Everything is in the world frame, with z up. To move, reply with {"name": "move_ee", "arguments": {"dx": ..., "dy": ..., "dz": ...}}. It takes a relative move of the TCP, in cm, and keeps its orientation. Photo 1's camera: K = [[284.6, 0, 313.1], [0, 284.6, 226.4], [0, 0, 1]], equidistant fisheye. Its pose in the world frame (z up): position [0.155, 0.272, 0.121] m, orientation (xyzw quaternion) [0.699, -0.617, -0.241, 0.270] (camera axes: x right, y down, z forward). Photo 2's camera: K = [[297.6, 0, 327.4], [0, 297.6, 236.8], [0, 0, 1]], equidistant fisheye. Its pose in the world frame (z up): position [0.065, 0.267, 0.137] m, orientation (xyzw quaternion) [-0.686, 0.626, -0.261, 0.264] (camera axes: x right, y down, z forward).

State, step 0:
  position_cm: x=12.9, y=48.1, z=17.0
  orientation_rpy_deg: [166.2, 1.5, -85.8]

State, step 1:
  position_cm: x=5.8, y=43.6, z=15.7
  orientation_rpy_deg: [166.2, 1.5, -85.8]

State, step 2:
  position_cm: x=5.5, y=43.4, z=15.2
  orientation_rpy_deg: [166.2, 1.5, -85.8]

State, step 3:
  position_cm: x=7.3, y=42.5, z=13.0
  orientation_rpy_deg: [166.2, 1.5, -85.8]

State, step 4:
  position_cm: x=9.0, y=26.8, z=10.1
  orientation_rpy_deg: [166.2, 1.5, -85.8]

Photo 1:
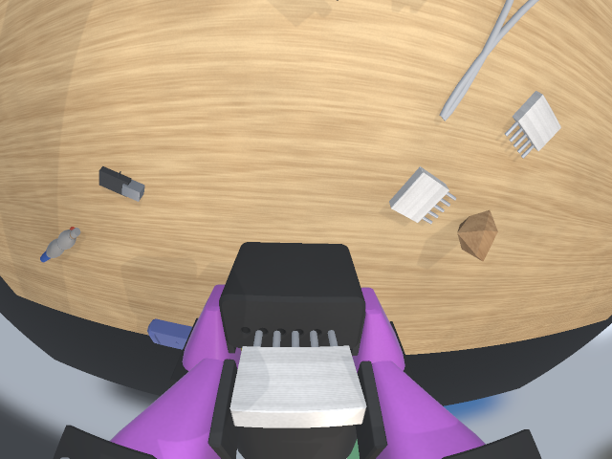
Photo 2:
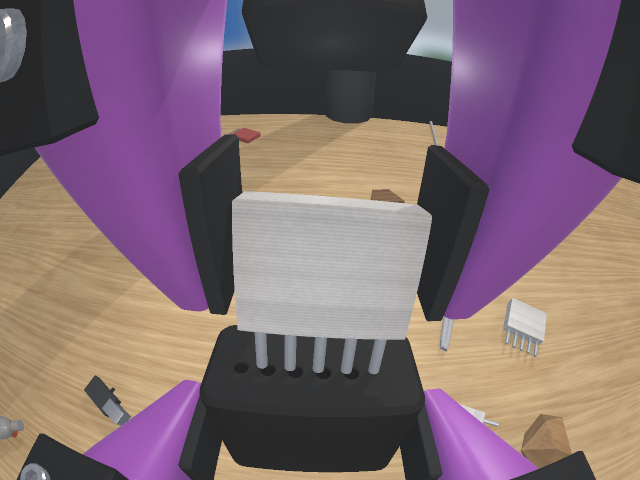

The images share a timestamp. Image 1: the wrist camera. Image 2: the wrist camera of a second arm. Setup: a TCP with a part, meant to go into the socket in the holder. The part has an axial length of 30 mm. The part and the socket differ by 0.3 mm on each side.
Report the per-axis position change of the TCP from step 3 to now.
x=1.7, y=-15.7, z=-2.9
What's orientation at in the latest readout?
[166.2, 1.5, -85.8]
